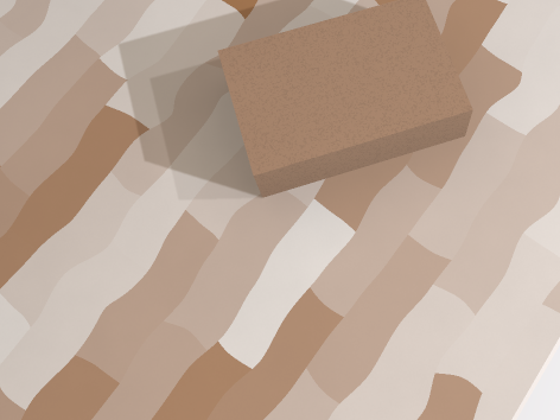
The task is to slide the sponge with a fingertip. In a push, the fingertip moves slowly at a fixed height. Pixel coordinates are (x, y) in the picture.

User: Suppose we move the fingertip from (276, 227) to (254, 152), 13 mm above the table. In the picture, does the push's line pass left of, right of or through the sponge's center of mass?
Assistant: Left of it

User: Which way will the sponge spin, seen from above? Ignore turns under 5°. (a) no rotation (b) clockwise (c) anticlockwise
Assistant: b
